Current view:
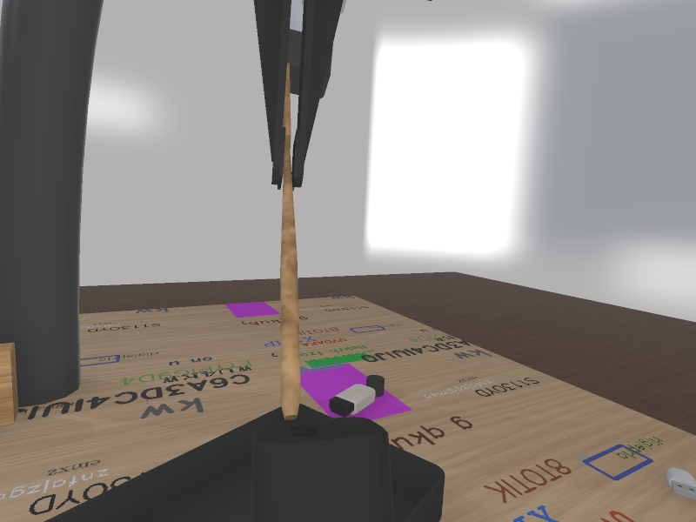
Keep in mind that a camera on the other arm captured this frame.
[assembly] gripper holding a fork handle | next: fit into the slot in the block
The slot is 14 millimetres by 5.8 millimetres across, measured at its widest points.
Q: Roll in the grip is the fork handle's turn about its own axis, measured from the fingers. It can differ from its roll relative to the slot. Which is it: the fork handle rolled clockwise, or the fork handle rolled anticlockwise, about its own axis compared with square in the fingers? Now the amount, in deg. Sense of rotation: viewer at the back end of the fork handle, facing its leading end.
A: 3.2° clockwise
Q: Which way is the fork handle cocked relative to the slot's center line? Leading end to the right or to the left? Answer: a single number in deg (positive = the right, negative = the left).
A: 0.0
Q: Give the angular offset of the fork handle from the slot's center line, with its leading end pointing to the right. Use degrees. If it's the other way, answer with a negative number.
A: 0.0
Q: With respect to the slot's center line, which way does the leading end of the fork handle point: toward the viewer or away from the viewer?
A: Toward
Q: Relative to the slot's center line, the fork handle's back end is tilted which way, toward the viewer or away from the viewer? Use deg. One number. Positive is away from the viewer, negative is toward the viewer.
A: 17.5
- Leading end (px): [290, 417]
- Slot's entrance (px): [303, 430]
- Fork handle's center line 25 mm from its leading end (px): [289, 319]
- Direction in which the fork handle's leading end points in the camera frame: [0.09, 0.87, -0.48]
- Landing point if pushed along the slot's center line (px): [291, 431]
